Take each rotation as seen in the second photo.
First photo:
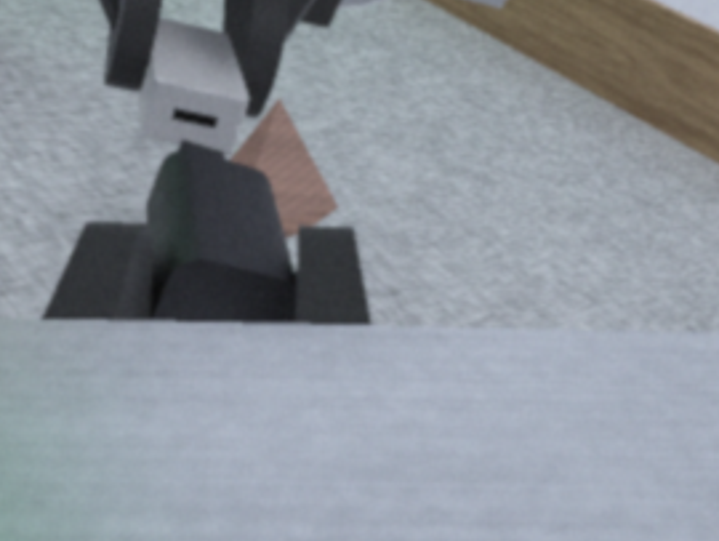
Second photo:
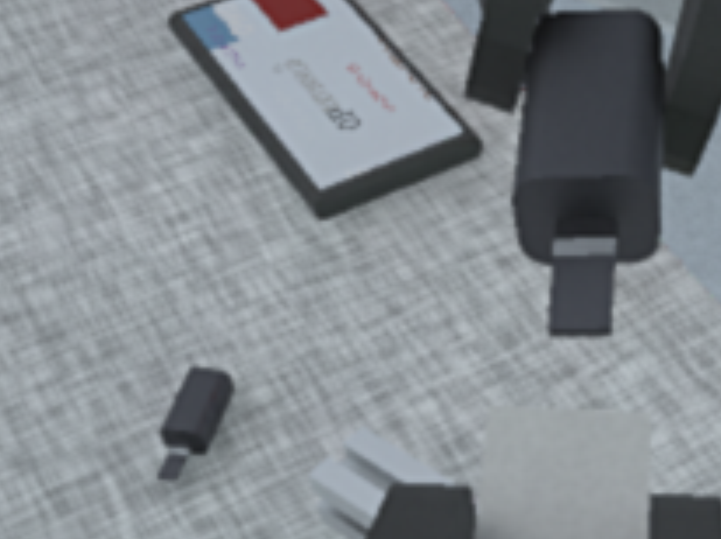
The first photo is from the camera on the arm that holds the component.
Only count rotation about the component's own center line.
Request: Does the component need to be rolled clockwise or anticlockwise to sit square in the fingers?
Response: Clockwise
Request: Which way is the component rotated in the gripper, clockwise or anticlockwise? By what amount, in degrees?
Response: Anticlockwise, 20 degrees
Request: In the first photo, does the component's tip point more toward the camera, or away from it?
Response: Away
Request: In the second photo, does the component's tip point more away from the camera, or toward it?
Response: Toward
